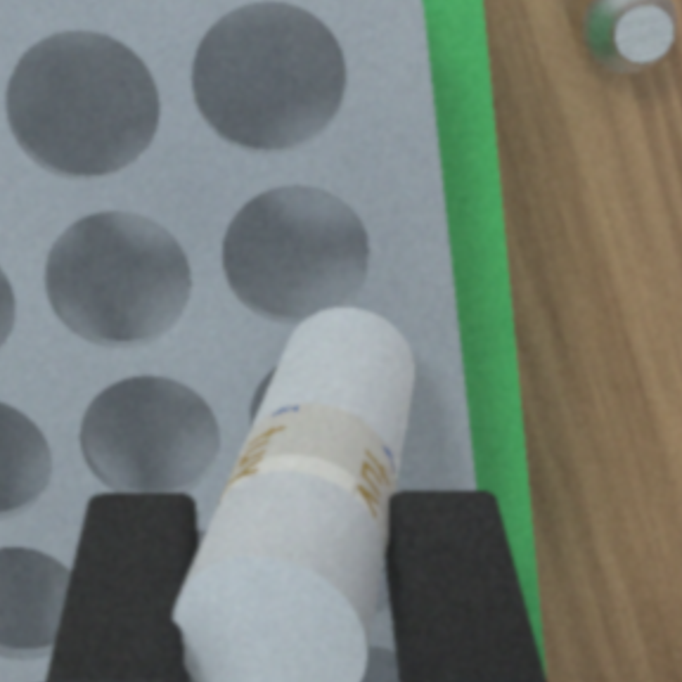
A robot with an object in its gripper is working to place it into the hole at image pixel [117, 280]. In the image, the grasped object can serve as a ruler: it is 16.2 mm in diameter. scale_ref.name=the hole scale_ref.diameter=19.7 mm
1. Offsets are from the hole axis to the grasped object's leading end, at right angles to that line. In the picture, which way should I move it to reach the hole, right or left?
left
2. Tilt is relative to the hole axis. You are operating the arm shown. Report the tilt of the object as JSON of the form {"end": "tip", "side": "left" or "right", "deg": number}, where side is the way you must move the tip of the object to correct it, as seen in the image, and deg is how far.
{"end": "tip", "side": "left", "deg": 11}
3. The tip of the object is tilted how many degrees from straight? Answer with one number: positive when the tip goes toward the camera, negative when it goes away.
+2°
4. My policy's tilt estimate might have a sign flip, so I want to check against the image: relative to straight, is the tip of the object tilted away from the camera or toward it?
The tip is tilted toward the camera.
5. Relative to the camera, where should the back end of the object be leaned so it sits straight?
Toward the camera
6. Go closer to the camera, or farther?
Closer.
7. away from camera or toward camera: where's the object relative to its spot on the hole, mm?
away from camera, 3.4 mm
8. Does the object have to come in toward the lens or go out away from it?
in
